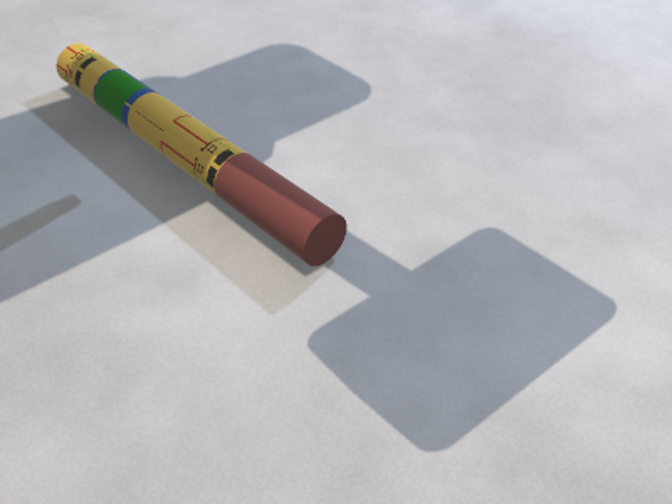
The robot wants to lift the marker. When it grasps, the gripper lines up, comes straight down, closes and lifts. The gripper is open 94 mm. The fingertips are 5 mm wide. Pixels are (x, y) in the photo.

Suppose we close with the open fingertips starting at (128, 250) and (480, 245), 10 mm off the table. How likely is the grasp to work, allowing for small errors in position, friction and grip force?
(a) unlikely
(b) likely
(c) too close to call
a
